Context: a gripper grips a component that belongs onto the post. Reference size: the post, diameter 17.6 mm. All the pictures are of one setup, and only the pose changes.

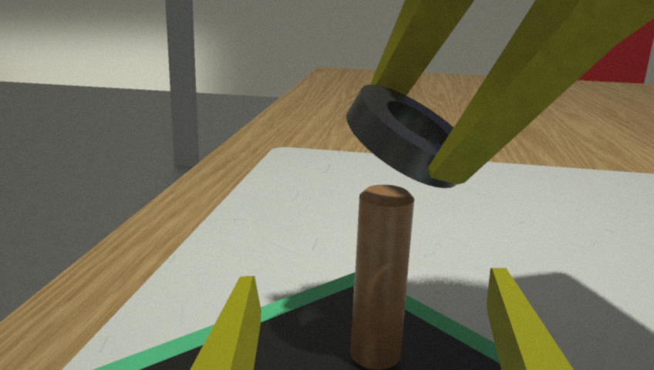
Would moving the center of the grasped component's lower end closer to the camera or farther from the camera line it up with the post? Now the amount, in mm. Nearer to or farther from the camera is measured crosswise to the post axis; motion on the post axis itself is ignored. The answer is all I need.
3.2 mm closer

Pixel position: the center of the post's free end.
x=387, y=191

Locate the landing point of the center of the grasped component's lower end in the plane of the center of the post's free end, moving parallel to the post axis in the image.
x=399, y=189

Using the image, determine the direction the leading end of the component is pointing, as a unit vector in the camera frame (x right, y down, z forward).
[-0.47, 0.76, 0.45]

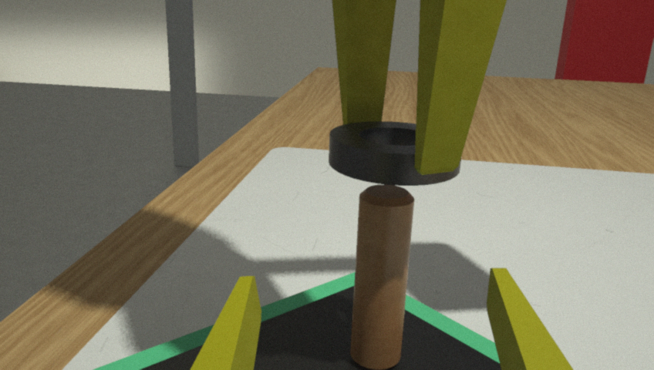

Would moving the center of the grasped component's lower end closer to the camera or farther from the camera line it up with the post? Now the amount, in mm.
1.3 mm closer

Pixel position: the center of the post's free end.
x=387, y=191

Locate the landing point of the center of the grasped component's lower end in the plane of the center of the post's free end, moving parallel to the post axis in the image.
x=391, y=190

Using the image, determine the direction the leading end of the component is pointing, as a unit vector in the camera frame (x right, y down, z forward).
[-0.04, 0.94, 0.33]

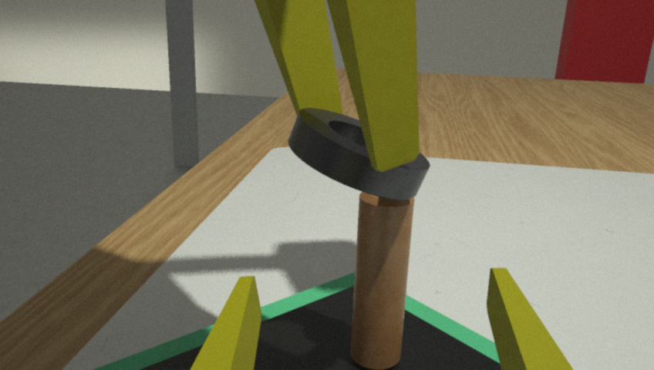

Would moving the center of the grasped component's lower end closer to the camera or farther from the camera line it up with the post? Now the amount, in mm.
10.6 mm farther

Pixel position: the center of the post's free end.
x=387, y=191

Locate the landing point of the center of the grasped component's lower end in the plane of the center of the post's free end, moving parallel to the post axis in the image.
x=350, y=200

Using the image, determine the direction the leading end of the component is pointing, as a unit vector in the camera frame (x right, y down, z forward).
[-0.37, 0.87, 0.32]

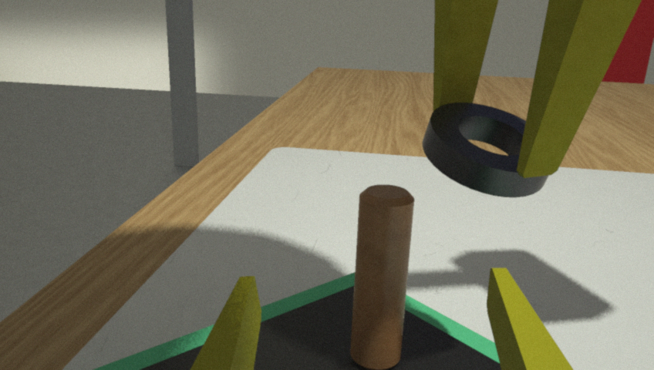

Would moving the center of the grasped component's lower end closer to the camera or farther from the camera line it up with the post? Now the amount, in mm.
14.6 mm closer

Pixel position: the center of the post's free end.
x=387, y=191

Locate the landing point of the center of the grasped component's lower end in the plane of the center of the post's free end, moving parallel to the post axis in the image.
x=479, y=186

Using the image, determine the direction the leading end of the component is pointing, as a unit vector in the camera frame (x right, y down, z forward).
[-0.18, 0.79, 0.59]

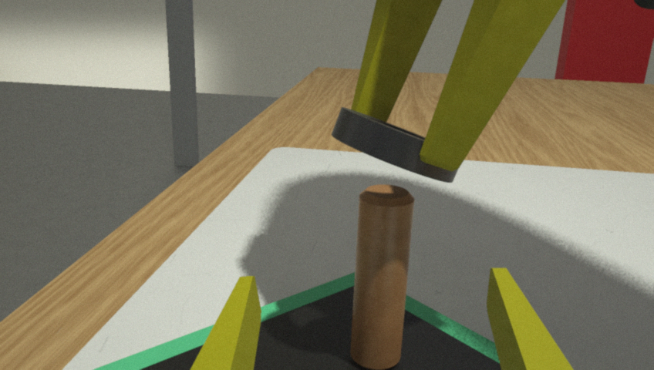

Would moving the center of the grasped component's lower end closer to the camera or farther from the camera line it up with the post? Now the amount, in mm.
3.0 mm closer

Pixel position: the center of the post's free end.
x=387, y=191

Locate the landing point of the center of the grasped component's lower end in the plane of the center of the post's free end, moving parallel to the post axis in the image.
x=389, y=188

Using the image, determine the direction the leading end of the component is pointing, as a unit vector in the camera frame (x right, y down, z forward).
[-0.35, 0.92, 0.17]

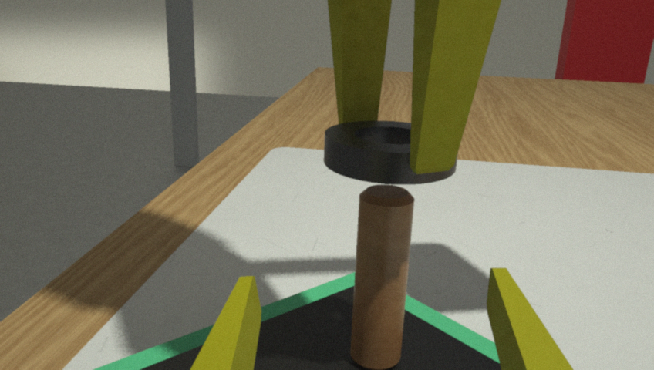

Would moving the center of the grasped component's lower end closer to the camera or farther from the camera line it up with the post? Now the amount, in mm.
0.0 mm

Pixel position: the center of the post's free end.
x=387, y=191

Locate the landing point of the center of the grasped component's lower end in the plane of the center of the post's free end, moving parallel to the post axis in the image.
x=387, y=191

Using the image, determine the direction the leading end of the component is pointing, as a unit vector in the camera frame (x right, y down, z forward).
[-0.03, 0.94, 0.33]
